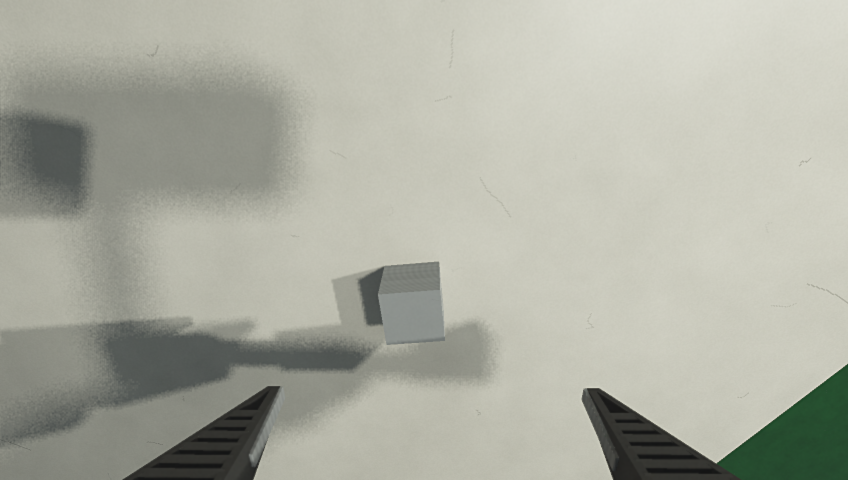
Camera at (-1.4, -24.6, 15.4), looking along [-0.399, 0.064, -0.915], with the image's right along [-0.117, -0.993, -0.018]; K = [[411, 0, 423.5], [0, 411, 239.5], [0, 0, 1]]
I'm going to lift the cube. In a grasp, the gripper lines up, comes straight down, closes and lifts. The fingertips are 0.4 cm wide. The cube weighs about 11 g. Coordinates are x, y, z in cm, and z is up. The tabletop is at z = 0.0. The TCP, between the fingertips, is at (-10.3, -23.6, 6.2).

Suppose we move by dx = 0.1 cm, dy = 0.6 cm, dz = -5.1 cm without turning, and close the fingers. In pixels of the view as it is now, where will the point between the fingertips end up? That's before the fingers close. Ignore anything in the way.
(418, 298)

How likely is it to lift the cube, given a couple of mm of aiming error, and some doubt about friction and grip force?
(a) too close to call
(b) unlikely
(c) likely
c

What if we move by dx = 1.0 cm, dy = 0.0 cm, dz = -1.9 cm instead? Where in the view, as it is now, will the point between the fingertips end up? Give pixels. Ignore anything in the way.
(429, 325)

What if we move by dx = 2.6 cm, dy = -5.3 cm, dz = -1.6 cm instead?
(600, 270)

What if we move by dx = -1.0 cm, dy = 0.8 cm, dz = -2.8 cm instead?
(414, 358)
